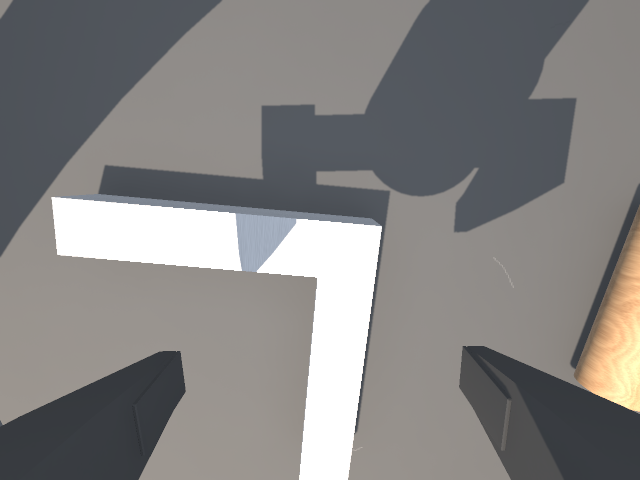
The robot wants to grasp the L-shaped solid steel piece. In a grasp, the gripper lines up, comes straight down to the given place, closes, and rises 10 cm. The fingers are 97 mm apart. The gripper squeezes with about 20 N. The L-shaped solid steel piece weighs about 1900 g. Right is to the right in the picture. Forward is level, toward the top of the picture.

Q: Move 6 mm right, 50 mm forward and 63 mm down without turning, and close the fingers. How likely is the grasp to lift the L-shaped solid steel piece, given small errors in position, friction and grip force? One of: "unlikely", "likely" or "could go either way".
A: unlikely

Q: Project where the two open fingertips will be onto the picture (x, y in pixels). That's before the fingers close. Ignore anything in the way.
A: [241, 210] and [425, 206]

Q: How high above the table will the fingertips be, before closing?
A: 16 mm
